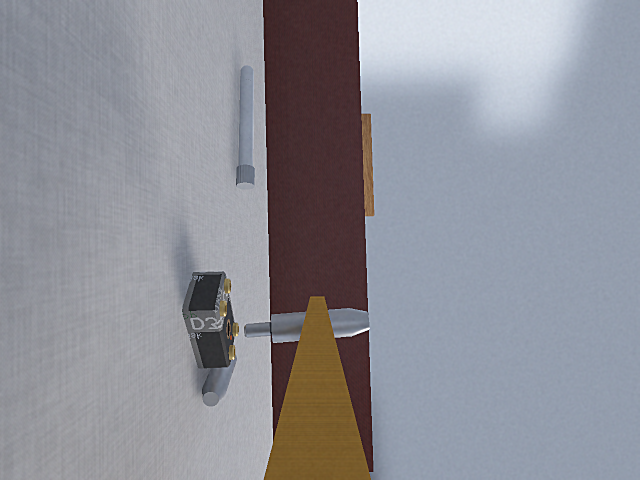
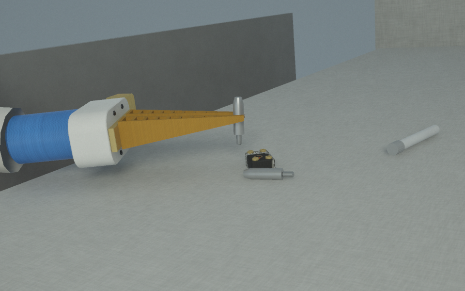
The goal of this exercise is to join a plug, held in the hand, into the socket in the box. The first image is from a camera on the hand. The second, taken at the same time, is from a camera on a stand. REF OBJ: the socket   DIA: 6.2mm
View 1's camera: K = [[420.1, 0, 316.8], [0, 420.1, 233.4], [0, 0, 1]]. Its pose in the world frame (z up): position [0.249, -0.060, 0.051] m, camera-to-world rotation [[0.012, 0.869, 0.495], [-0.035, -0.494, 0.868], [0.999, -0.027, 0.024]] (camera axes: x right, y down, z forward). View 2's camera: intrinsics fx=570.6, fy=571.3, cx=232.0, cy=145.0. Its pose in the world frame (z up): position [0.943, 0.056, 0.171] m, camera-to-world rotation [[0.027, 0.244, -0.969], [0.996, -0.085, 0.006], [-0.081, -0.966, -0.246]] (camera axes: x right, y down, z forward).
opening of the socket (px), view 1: (228, 329)
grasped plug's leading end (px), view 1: (244, 331)
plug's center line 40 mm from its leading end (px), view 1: (344, 322)
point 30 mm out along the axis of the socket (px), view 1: (294, 326)
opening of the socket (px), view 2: (258, 156)
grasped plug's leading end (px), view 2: (239, 144)
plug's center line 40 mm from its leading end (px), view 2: (238, 106)
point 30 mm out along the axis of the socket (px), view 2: (256, 128)
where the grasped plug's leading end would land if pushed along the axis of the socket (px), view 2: (240, 154)
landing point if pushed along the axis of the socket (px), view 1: (217, 331)
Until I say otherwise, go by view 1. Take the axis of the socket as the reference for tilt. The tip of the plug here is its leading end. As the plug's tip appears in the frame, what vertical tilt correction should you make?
Tip tilted up
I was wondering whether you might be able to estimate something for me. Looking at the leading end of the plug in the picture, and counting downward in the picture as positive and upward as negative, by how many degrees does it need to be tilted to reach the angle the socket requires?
-3°
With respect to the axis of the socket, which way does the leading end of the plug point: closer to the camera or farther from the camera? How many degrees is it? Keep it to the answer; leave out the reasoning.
closer, 2°
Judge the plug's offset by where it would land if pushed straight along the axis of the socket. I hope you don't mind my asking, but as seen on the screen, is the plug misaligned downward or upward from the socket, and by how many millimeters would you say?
Downward, 1.0 mm
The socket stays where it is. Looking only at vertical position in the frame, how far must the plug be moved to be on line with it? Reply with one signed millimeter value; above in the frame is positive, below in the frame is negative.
+1.0 mm
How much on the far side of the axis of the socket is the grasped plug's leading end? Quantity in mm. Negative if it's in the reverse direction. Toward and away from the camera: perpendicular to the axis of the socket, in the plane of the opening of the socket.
-23.5
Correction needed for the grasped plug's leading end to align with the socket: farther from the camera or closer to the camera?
farther
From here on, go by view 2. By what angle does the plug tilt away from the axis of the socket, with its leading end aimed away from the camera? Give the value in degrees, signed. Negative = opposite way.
-1
